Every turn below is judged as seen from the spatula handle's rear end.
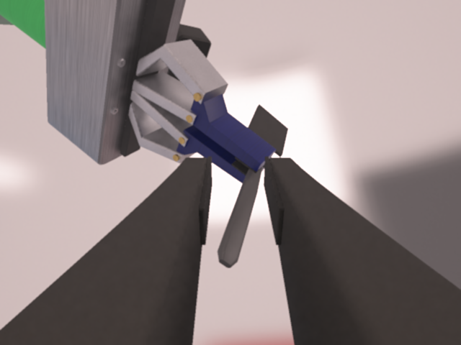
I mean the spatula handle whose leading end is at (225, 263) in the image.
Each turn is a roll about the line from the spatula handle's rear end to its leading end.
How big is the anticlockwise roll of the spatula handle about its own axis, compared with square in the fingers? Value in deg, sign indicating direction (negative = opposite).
14.5

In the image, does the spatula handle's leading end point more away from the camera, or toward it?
Toward
